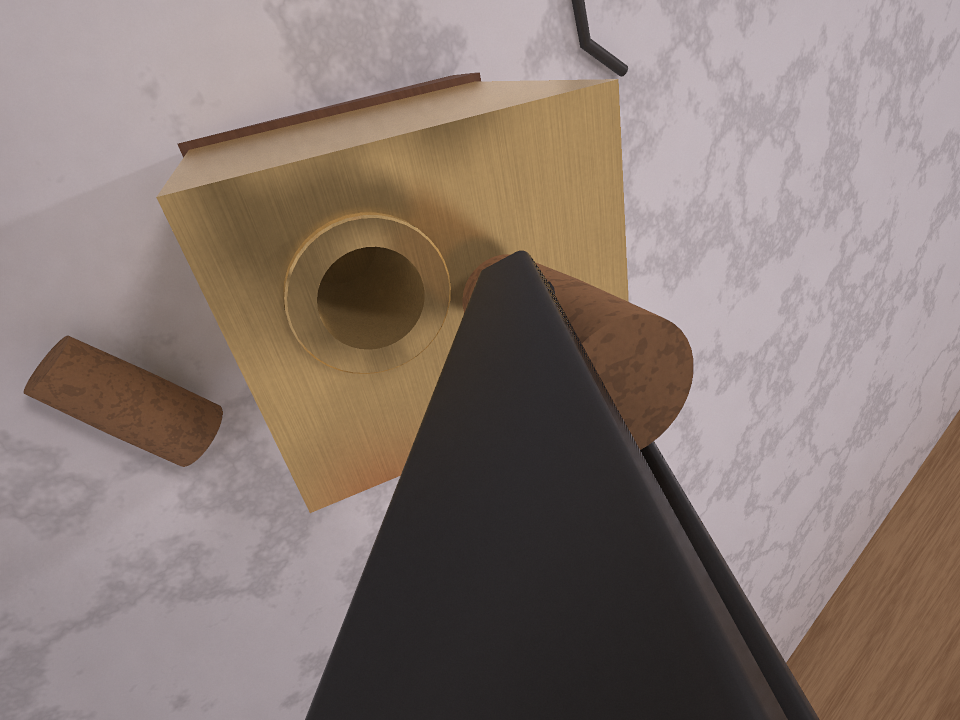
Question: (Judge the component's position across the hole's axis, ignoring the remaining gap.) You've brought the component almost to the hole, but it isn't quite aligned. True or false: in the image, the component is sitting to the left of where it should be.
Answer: False
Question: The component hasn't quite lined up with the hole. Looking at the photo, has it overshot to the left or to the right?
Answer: It has overshot to the right.
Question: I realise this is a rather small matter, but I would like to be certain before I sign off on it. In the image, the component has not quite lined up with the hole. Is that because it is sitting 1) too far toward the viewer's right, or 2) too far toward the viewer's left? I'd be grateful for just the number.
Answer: 1
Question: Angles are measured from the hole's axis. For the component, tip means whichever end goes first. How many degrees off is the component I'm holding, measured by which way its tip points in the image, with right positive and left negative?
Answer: 3°
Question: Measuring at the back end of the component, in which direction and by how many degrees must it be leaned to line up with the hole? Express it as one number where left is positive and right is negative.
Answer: -3°
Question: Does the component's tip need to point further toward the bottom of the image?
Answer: No
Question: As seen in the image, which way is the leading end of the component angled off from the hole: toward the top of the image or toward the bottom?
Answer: bottom
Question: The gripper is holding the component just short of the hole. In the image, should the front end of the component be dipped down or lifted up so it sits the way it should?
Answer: up
